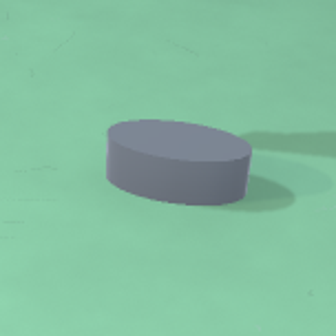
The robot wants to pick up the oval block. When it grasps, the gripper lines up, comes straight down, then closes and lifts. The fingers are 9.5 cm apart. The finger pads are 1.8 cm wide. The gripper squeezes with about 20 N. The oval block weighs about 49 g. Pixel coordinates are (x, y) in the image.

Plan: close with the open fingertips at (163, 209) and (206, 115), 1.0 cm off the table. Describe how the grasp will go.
It's held firmly, and lifts cleanly.
